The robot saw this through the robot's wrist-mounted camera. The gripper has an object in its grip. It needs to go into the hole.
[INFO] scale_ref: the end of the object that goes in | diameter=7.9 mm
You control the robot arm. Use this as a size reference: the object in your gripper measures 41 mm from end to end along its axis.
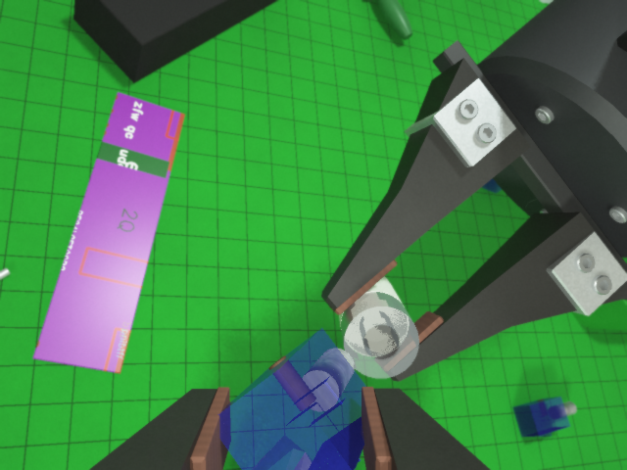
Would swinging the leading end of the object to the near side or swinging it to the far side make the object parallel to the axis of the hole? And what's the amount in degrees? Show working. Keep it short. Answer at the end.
Leading end at (336, 365)
30 mm back along its center line: (299, 418)
If it were straight, that would be at (345, 436)
The difference has a component of 25.1 px to the near side
At about 5.75 px/mm, that's 25.1 / 5.75 = 4.4 mm
Its back end leans asin(4.4 / 30) = 8° that way, so its leading end points to the far side
Answer: near side, 8°
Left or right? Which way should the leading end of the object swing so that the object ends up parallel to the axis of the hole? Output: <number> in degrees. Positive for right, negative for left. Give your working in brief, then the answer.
Leading end at (336, 365)
30 mm back along its center line: (299, 418)
If it were straight, that would be at (345, 436)
The difference has a component of 40.6 px left
At about 6.1 px/mm, that's 40.6 / 6.1 = 6.7 mm
Its back end leans asin(6.7 / 30) = 13° that way, so its leading end points right
Answer: -13
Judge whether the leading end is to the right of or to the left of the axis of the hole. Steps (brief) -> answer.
Leading end at (336, 365), hole at (381, 342)
Gap along the axis ≈ 20.2 mm
Pushed straight in, it lands at (333, 334)
Its miss has a component of 44.9 px left
Scale that way ≈ 3.94 px/mm
Offset = 44.9 / 3.94 = 11.4 mm
Answer: left
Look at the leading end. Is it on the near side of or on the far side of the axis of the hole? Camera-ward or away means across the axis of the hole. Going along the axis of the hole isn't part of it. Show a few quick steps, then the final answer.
Leading end at (336, 365), hole at (381, 342)
Gap along the axis ≈ 20.2 mm
Pushed straight in, it lands at (333, 334)
Its miss has a component of 18.8 px to the near side
Scale that way ≈ 3.78 px/mm
Offset = 18.8 / 3.78 = 5.0 mm
Answer: near side
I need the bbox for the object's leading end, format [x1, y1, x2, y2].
[319, 347, 354, 383]
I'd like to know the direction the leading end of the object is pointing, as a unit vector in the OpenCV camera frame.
[0.25, -0.05, 0.97]
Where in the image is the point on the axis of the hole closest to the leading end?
(393, 374)
